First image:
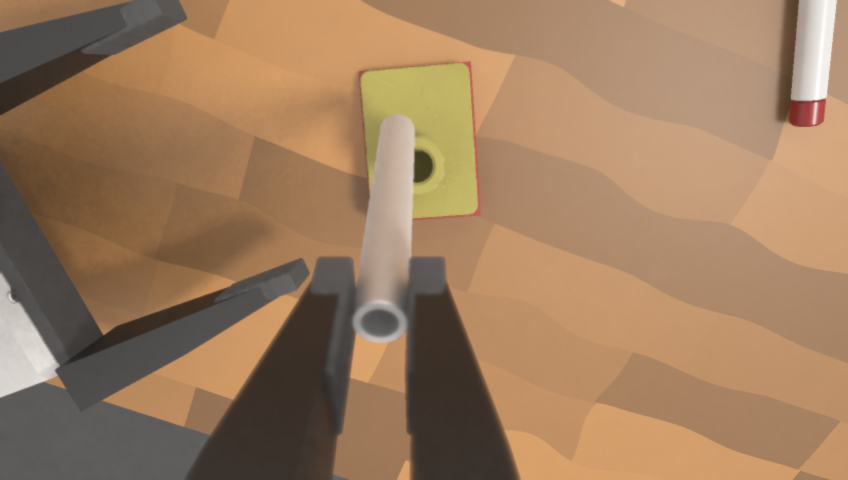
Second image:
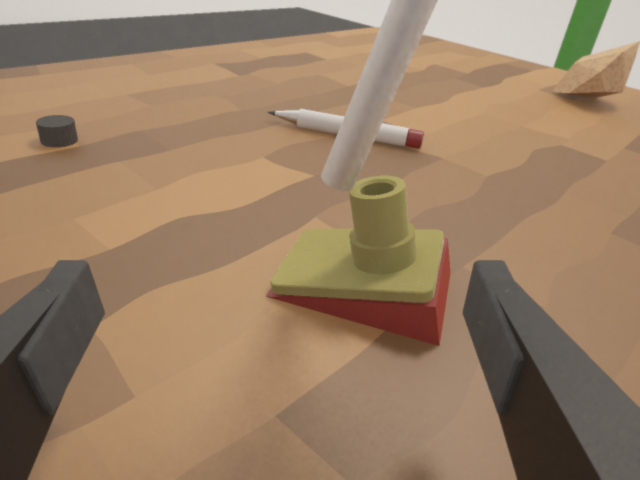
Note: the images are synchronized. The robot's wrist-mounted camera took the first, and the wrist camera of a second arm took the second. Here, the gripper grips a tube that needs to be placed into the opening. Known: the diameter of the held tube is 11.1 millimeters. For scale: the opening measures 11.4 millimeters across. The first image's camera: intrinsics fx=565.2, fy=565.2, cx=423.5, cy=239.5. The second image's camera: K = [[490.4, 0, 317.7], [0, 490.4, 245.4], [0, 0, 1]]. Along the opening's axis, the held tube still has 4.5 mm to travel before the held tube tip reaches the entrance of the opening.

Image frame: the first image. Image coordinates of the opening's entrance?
(416, 165)

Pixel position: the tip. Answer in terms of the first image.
(397, 130)

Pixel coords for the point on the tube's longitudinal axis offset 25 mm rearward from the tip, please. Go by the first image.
(394, 166)

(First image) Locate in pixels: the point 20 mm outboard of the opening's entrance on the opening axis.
(411, 164)

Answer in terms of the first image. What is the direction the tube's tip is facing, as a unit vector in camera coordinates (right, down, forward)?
[0.00, -0.58, 0.82]

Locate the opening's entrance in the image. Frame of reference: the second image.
(376, 186)

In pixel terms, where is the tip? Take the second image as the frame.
(337, 180)

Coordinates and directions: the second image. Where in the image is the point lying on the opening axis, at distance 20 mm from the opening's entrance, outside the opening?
(370, 127)

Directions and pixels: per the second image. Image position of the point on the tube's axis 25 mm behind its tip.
(366, 111)

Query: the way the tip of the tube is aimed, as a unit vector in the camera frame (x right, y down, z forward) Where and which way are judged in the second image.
[-0.33, 0.74, 0.58]

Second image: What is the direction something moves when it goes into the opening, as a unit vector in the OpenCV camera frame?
[0.16, 0.86, 0.49]

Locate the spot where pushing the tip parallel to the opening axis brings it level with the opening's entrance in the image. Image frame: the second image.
(339, 193)

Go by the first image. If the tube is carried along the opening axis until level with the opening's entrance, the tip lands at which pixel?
(398, 131)

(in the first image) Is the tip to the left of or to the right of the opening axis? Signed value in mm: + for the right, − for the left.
-5.7

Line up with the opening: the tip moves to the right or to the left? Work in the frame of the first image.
right

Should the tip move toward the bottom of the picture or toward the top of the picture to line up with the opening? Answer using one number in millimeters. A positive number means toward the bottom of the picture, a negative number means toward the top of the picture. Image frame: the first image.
11.3

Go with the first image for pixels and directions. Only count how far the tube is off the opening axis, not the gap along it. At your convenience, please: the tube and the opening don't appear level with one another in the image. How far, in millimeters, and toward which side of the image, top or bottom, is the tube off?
Toward the top, 11.3 mm

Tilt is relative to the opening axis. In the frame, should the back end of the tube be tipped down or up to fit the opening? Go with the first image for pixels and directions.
up

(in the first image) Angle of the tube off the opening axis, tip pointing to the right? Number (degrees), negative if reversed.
-3

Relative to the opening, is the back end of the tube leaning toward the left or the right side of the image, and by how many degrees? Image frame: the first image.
Toward the right side, 3 degrees
